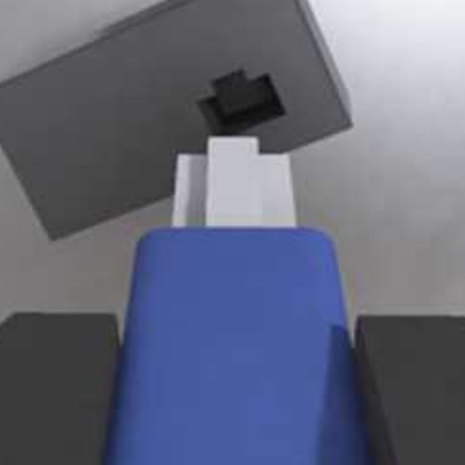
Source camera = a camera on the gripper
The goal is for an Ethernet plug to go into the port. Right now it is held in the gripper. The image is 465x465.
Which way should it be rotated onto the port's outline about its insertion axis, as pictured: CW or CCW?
CCW
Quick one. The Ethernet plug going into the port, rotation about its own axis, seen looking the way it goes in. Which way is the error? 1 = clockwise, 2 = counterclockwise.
1
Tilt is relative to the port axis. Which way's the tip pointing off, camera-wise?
Toward the camera.
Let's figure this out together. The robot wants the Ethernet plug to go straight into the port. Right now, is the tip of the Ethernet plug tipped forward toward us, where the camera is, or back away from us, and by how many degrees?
Forward toward us, 13 degrees.
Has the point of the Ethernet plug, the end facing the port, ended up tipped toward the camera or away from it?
Toward the camera
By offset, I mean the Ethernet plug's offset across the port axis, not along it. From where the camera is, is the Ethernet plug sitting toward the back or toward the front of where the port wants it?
front
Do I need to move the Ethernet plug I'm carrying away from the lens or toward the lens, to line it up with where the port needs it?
I need to move it away from the lens.
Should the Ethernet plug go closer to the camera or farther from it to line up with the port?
Farther
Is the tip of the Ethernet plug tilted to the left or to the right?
The tip is tilted to the left.
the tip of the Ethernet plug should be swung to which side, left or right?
right
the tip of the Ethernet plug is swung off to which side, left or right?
left
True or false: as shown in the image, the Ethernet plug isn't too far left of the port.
True
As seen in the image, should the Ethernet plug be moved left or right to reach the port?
Left
